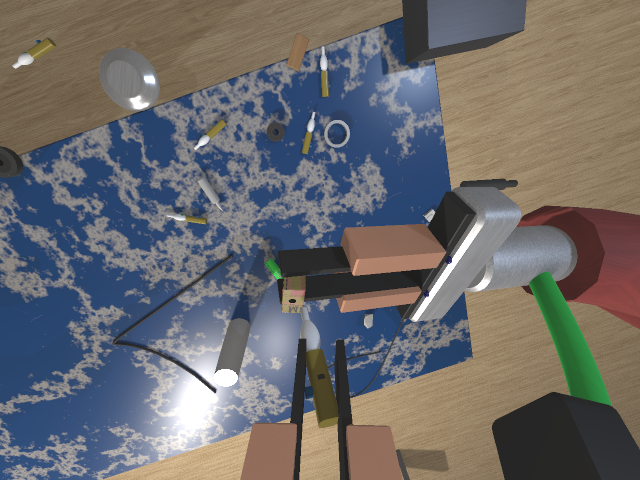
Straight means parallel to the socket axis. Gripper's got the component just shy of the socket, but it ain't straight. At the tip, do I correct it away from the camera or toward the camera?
Toward
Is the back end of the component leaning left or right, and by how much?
Right, 11°
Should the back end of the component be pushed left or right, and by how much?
Left, 11°
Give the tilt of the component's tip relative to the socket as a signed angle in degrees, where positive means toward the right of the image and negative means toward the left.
-11°
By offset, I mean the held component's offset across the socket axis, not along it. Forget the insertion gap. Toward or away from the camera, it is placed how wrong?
Too far away from the camera
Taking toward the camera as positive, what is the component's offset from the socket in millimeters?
-2 mm
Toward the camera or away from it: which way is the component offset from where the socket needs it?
Away
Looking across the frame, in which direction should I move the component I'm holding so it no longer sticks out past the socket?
To the left.
